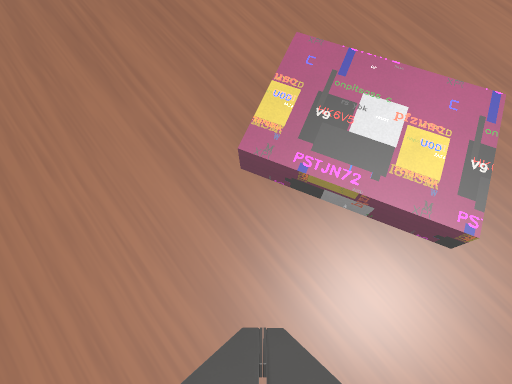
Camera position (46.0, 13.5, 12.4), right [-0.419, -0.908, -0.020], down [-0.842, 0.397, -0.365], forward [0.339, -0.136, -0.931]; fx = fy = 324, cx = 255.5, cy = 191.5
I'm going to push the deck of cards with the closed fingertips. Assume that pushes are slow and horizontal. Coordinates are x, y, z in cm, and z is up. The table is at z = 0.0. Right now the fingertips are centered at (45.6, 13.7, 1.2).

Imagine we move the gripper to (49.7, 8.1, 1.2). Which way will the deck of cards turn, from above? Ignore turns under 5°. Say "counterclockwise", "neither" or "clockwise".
neither

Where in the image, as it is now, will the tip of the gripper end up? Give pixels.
(351, 159)

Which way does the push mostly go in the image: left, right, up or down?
up

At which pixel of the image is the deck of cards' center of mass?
(368, 132)

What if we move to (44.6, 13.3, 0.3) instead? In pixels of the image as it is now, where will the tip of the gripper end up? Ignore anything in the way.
(286, 358)

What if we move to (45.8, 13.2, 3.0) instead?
(277, 319)

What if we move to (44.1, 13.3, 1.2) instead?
(298, 376)
